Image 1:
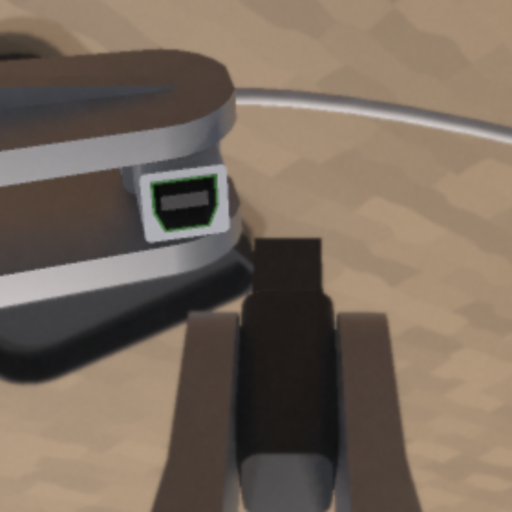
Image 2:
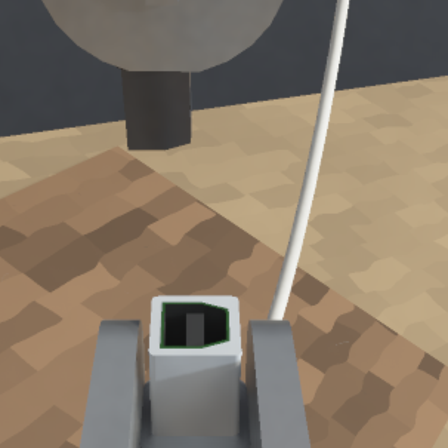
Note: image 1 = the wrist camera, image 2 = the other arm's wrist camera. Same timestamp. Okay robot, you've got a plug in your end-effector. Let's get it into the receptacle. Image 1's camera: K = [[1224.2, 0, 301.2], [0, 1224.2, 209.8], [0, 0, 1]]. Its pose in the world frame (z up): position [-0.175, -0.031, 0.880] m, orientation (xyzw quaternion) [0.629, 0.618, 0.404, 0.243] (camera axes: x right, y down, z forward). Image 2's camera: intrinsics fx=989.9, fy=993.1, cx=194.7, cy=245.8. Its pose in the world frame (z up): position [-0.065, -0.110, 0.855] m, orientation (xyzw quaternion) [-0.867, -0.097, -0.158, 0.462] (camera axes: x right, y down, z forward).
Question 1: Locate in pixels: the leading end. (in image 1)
(288, 261)

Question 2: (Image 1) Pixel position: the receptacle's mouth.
(185, 203)

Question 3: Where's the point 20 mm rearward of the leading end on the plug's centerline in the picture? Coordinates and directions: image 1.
(287, 369)

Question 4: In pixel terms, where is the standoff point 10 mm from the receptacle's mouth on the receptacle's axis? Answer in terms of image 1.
(197, 245)

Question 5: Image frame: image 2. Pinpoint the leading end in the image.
(160, 129)

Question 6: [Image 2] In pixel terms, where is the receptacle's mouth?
(195, 324)

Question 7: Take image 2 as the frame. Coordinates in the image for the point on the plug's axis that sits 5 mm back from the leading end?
(158, 95)

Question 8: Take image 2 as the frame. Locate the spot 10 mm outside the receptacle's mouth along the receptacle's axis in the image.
(195, 257)

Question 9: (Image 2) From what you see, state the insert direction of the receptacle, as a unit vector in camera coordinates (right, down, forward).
[0.00, 0.83, 0.55]

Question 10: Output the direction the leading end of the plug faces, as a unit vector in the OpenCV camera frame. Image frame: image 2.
[0.02, 0.69, 0.72]

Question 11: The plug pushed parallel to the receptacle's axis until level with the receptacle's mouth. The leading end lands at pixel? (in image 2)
(163, 279)

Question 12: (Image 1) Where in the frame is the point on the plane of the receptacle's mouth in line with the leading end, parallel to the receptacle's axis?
(253, 169)

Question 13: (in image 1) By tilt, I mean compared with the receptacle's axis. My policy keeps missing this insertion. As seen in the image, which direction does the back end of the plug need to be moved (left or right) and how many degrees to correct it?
Right, 12.2 degrees

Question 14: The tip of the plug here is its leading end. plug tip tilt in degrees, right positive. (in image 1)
12.2

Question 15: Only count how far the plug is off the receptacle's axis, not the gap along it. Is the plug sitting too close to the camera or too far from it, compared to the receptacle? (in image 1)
Too close

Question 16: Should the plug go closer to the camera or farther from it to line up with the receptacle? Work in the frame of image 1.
Farther

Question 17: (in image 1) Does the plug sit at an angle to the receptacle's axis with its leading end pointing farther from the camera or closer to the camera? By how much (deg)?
3.7° farther

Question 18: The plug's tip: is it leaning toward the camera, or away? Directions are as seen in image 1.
away

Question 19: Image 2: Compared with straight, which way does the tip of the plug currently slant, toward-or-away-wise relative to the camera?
Away from the camera

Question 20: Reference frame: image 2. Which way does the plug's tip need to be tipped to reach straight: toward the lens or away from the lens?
Toward the lens, by 12.7°.
